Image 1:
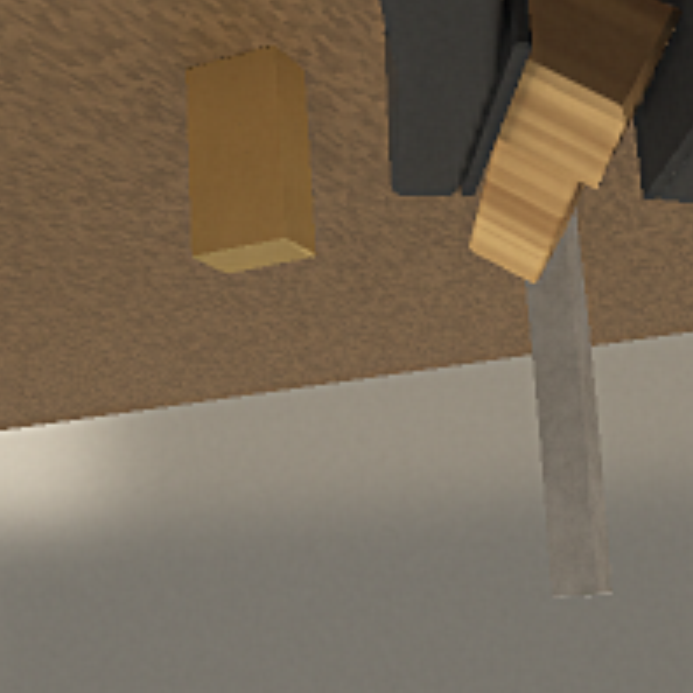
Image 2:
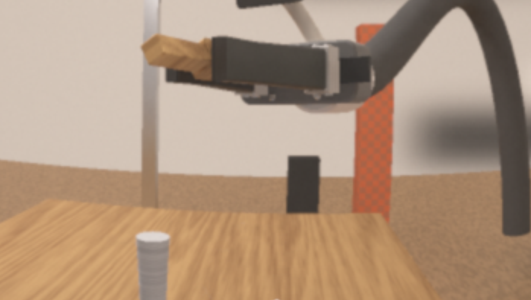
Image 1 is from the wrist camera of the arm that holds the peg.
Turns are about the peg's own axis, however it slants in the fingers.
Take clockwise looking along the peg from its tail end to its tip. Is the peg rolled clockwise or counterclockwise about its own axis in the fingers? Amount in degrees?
30.4° clockwise
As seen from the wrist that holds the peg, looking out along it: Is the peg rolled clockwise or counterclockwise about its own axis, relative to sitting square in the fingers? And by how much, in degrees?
30.4° clockwise
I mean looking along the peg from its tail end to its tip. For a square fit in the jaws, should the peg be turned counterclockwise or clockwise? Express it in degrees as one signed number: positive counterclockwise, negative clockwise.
+30.4
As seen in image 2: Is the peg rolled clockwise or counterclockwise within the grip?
counterclockwise
